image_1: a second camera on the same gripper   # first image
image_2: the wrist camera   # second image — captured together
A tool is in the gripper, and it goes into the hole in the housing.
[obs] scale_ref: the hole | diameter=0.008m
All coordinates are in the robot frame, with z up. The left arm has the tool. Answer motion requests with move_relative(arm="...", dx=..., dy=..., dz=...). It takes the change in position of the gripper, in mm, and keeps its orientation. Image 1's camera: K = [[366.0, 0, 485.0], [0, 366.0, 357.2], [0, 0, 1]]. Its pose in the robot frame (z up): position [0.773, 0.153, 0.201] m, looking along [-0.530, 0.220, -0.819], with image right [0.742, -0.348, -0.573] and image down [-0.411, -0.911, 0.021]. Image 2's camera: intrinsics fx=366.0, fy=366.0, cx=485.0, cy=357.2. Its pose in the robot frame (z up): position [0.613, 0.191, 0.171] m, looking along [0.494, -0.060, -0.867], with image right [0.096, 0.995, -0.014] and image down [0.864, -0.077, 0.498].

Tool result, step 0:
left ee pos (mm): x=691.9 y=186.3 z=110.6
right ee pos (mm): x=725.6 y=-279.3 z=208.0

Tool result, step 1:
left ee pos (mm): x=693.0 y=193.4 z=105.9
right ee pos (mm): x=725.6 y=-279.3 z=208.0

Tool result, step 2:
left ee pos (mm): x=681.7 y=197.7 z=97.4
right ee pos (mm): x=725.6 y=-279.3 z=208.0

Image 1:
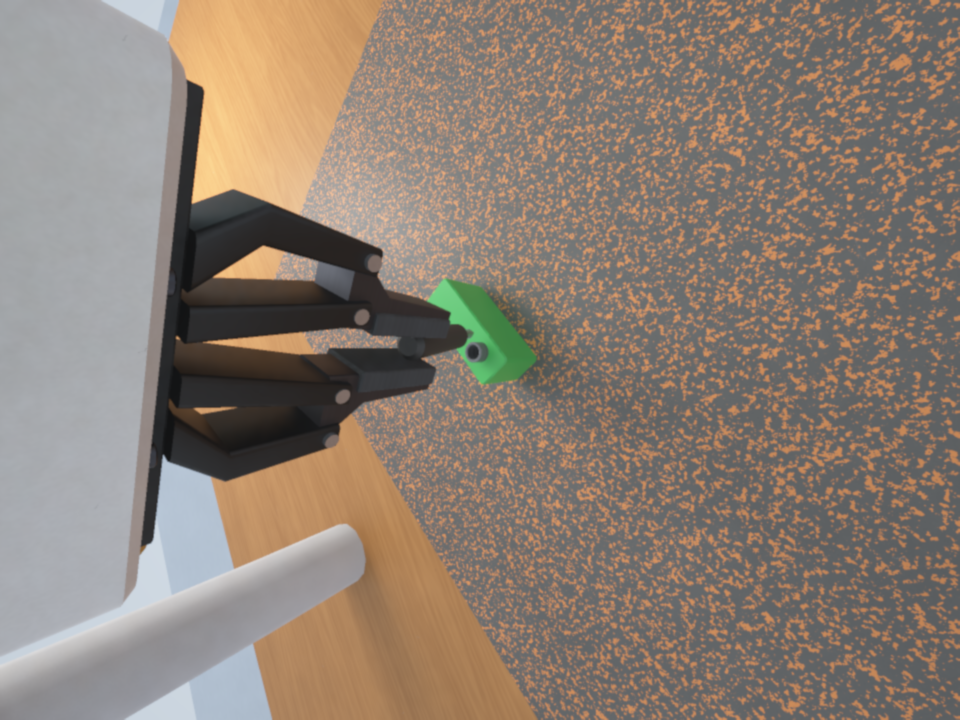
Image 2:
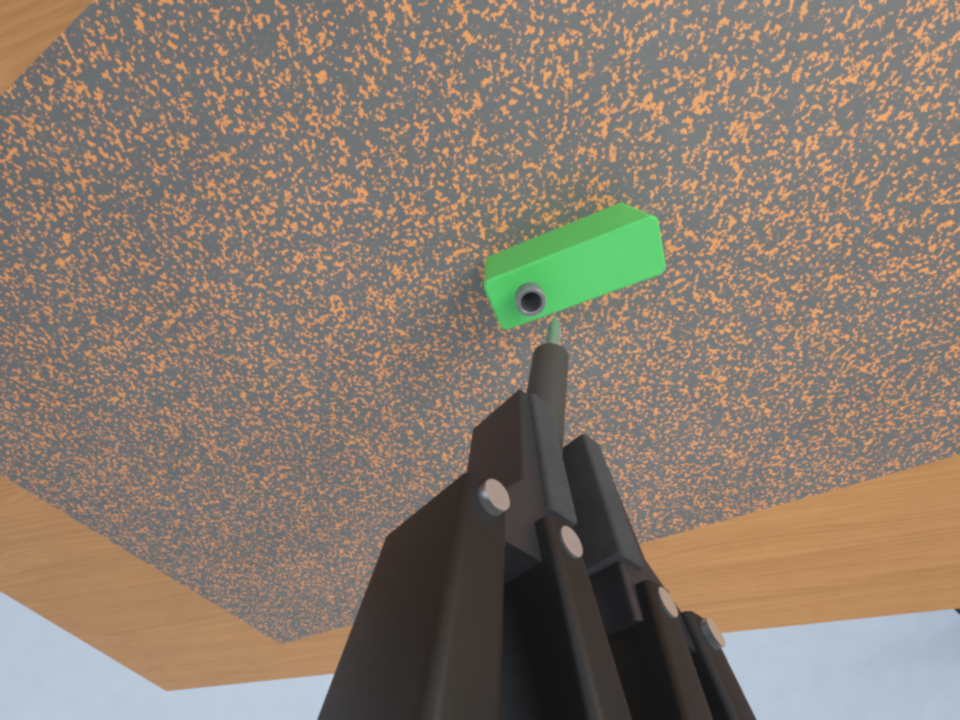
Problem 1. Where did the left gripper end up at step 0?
x=691.9 y=186.3 z=110.6

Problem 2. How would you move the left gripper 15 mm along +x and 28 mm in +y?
move_relative(arm="left", dx=15.0, dy=28.0, dz=0.0)
